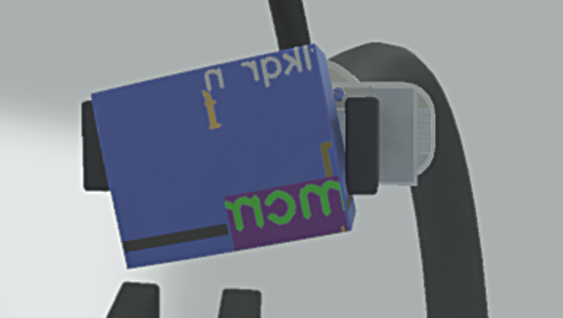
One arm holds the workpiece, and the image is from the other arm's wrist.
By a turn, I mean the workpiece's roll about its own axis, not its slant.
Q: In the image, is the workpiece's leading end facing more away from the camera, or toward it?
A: Toward
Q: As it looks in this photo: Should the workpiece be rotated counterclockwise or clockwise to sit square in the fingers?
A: Clockwise
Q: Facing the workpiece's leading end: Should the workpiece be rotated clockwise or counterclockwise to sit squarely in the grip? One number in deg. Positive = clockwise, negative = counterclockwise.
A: 11.1
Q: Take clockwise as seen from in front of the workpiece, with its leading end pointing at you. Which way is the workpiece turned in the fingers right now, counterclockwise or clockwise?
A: Counterclockwise
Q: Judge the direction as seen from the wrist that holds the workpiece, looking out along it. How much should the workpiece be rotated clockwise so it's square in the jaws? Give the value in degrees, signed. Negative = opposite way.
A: -11.1
